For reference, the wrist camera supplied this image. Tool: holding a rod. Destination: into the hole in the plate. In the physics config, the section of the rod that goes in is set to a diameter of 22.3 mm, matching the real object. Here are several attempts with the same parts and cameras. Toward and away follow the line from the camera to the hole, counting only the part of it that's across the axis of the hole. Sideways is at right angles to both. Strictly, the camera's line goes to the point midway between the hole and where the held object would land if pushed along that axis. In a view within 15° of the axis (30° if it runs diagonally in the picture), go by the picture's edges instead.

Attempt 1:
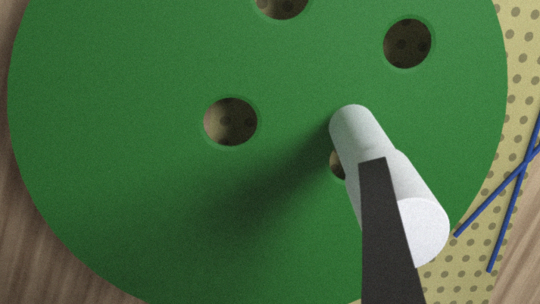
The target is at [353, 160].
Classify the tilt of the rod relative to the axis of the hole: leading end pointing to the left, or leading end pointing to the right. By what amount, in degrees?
right, 2°
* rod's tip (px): [352, 126]

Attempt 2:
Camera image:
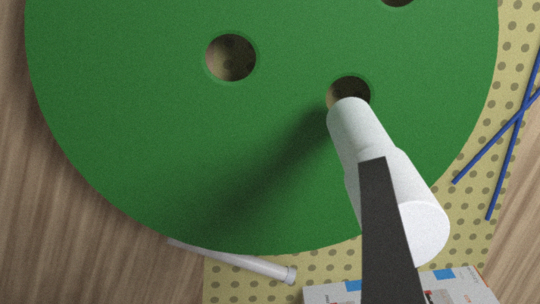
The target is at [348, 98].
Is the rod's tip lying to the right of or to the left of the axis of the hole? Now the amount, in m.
left, 0.0046 m
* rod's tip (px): [349, 118]

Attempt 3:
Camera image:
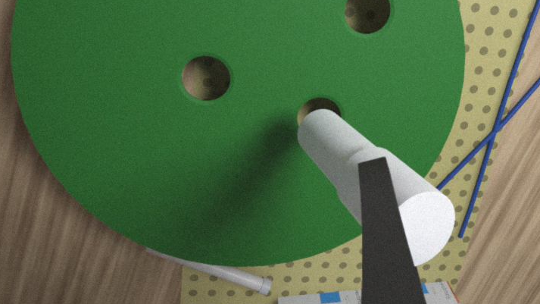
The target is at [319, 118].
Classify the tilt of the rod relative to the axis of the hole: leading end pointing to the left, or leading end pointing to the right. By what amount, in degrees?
left, 14°
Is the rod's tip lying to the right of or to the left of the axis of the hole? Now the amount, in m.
left, 0.0017 m
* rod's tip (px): [320, 131]

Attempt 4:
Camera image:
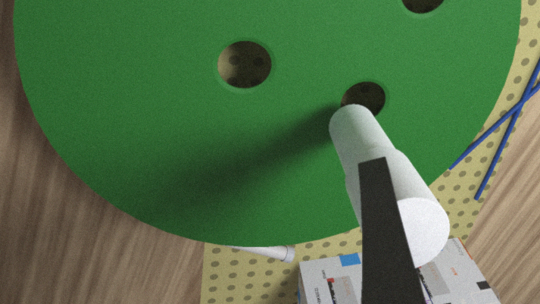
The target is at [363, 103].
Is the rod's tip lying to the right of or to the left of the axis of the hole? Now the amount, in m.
left, 0.0104 m
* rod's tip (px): [352, 126]

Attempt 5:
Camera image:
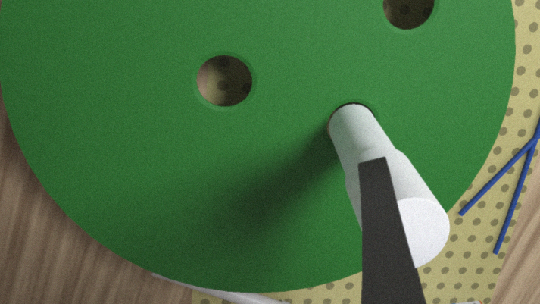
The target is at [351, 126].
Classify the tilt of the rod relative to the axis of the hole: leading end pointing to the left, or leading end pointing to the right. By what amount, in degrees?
0°
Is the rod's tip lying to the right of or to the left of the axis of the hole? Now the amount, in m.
0.0000 m
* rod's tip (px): [352, 126]

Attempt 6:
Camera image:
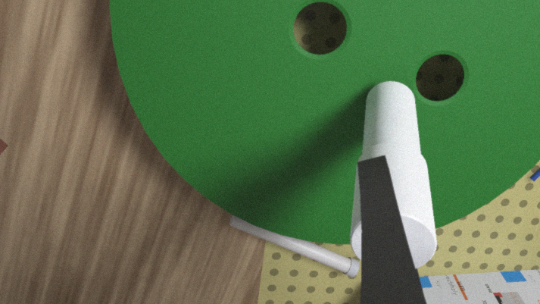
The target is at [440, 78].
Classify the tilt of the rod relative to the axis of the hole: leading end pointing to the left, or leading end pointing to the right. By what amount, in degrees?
right, 13°
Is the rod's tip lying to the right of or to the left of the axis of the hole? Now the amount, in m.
left, 0.0255 m
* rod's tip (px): [390, 102]

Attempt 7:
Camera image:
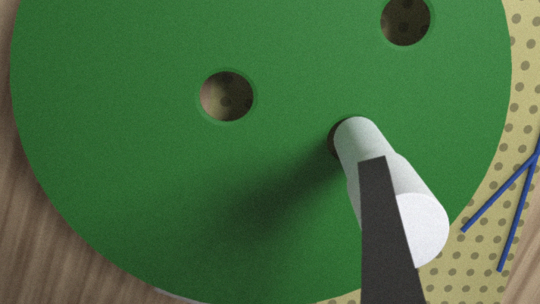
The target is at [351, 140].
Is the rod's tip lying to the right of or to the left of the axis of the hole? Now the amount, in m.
right, 0.0028 m
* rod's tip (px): [356, 138]

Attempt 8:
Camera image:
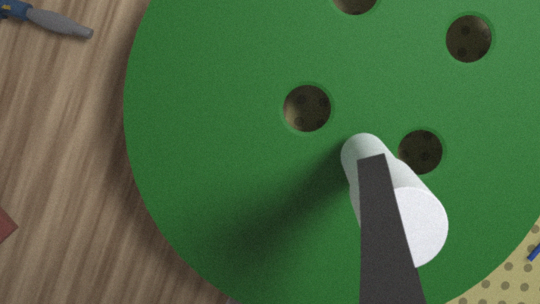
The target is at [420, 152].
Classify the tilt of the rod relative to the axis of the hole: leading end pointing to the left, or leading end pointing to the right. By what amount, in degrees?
0°
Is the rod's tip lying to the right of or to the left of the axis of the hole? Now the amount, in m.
left, 0.0310 m
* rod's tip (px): [363, 155]
